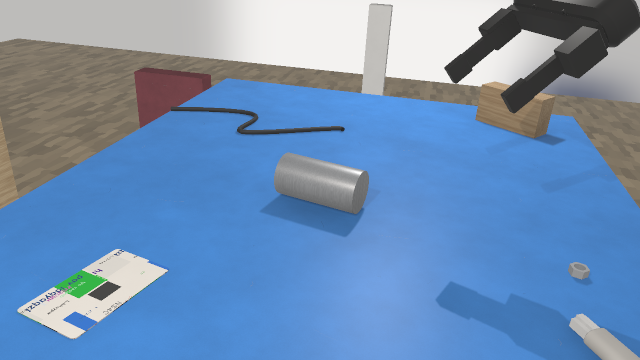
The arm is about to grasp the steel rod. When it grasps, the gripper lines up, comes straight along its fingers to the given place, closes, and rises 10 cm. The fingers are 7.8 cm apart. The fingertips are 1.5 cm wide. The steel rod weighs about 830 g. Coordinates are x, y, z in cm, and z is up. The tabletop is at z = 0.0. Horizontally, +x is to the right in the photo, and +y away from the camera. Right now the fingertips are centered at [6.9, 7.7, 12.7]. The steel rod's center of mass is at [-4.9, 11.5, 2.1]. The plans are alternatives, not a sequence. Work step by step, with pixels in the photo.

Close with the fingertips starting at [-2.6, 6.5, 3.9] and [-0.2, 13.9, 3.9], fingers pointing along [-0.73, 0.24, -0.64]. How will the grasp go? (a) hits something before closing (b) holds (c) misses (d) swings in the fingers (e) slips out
Open fingertips: [349, 189] and [370, 157]
Their height above the table: 3.9 cm
Way in: clear.
The fingers overlap it by 0.4 cm from their tips.
They meet a corner or a slope.
That's too steep for friction to hold.
Answer: e

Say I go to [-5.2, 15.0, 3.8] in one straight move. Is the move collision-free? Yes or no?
Path of the gripper's tip: [476, 88] to [319, 151]
Height above the table: 12.7 cm to 3.8 cm
After 14.9 cm, a finger hits the steel rod at [353, 170].
Answer: No
